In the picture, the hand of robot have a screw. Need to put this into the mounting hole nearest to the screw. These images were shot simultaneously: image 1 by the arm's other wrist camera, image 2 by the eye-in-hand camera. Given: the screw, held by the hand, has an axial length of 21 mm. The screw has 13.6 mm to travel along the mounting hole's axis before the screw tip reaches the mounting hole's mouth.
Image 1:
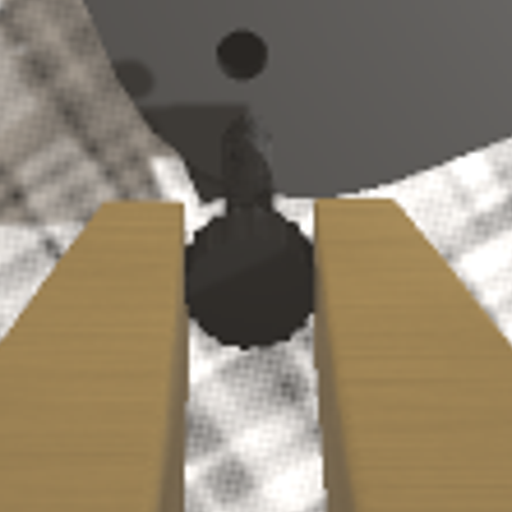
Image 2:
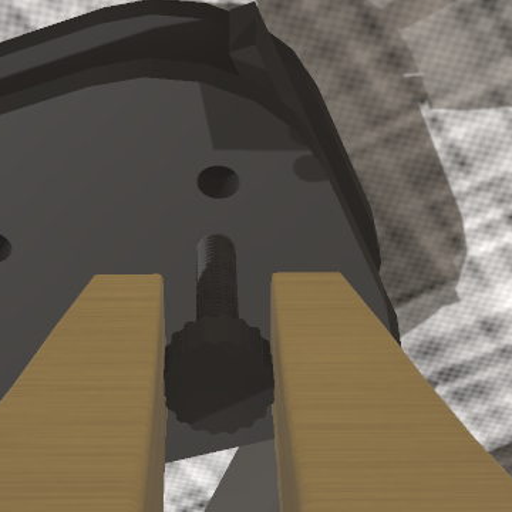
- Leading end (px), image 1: (247, 134)
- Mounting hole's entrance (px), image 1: (241, 55)
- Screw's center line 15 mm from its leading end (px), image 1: (249, 241)
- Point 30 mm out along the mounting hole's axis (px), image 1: (257, 174)
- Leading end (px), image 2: (216, 249)
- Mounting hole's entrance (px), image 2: (218, 182)
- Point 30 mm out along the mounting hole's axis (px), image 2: (211, 403)
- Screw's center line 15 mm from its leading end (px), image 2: (217, 342)
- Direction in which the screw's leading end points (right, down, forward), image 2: [0.03, -0.35, 0.94]
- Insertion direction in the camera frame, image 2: [0.05, -0.53, 0.85]
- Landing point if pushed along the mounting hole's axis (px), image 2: (218, 162)
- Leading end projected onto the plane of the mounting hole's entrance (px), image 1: (241, 85)
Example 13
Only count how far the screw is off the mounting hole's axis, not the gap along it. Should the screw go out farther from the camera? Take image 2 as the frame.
Yes
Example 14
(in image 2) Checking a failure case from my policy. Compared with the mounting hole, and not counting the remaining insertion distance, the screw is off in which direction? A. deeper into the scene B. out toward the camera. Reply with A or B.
B
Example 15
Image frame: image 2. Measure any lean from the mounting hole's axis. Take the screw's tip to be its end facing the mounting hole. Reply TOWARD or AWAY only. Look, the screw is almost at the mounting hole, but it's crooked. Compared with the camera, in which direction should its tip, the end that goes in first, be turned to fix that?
TOWARD
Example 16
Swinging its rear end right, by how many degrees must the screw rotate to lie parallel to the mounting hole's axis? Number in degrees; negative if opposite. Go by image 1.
3.2
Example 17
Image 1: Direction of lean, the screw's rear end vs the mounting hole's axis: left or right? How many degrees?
3.2° left
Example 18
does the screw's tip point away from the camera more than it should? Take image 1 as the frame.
no
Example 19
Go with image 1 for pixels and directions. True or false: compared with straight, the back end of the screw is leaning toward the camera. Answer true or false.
false
